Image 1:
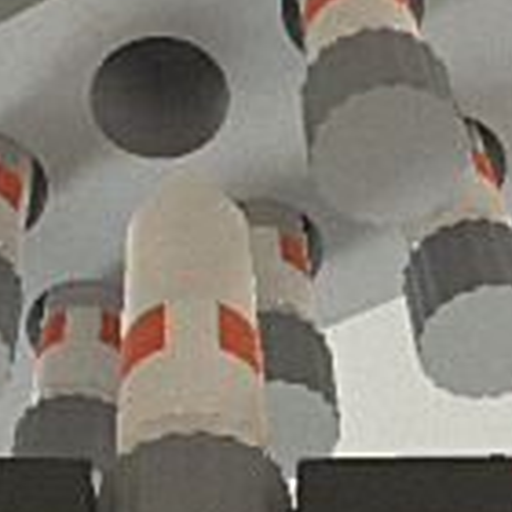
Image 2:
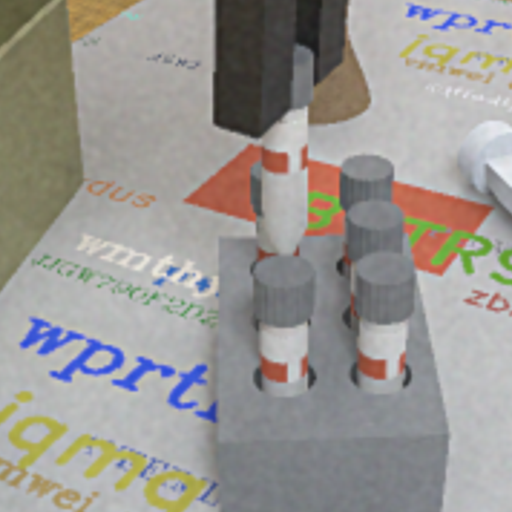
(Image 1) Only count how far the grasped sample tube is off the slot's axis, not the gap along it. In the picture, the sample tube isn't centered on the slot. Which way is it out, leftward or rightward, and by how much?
Rightward, 3 mm
